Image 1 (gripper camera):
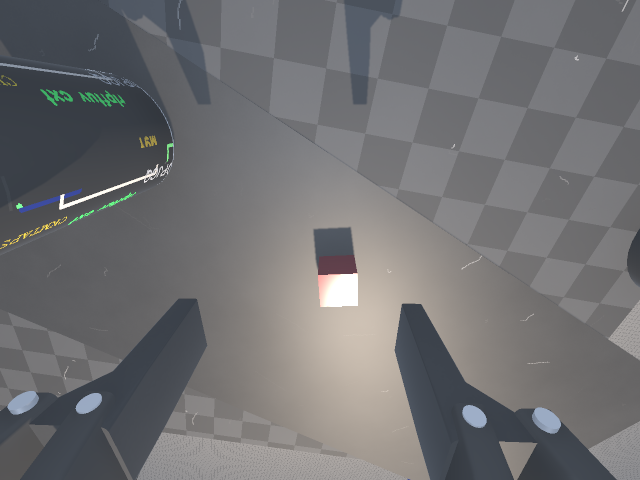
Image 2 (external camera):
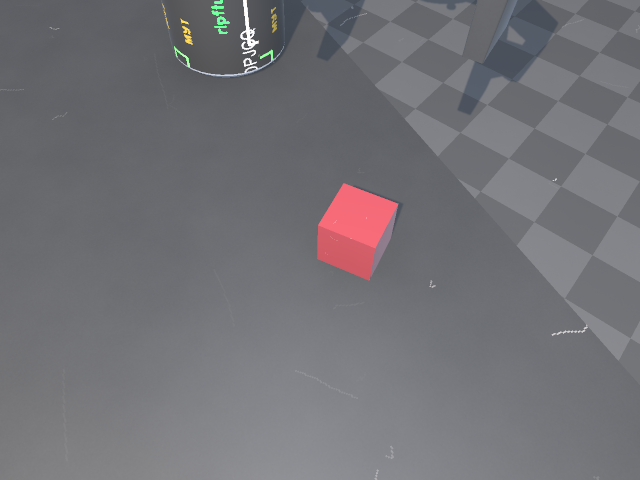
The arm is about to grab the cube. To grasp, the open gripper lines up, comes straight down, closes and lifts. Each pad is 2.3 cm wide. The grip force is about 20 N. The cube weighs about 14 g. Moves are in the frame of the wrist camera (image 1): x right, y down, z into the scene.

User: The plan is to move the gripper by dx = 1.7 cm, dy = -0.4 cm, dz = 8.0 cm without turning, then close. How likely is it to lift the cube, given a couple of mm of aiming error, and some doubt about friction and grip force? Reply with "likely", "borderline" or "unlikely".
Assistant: likely

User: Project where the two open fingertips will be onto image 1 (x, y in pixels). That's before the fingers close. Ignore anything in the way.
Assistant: [278, 281] and [390, 284]

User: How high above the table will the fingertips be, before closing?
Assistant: 2.0 cm
